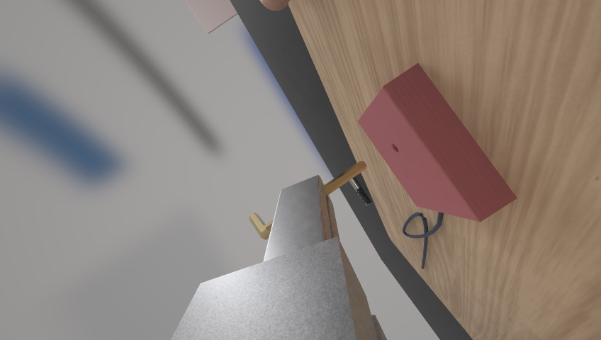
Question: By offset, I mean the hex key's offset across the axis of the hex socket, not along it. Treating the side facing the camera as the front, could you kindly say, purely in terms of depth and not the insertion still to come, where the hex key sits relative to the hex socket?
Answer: In front of it
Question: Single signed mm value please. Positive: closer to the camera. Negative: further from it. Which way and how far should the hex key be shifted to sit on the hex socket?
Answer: -8
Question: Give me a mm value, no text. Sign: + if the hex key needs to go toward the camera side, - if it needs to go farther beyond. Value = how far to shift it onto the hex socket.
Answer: -8
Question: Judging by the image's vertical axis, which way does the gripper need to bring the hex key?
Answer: Down
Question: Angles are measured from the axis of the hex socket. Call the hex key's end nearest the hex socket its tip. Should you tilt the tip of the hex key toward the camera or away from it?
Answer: toward
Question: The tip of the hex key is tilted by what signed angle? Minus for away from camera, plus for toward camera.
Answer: -18°
